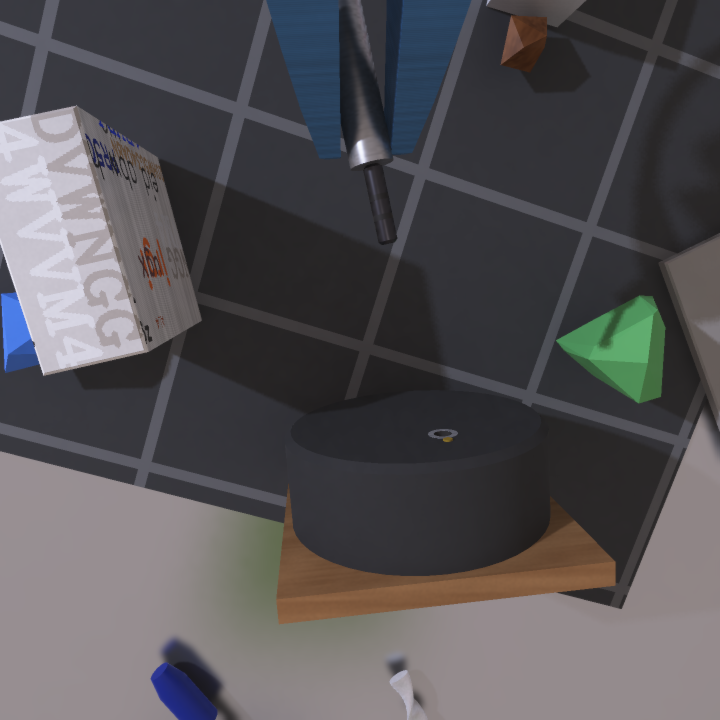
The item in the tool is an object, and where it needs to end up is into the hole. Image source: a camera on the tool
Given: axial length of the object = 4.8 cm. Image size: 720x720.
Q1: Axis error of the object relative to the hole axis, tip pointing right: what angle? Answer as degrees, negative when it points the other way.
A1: 8
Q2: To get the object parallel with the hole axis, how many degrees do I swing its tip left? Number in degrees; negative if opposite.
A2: 8
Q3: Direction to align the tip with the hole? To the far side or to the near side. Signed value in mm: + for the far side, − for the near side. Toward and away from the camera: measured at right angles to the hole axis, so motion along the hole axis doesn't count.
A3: 20.4
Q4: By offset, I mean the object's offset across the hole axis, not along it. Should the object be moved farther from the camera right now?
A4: Yes
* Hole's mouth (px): [442, 433]
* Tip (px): [388, 243]
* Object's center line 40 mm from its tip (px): [339, 11]
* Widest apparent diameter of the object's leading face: 14 px
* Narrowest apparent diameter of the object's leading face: 1 px
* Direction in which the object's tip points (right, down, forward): [0.22, 0.97, 0.13]
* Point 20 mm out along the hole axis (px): [438, 346]
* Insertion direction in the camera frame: [0.07, 0.98, 0.17]
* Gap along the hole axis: 42.6 mm
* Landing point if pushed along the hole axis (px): [402, 468]
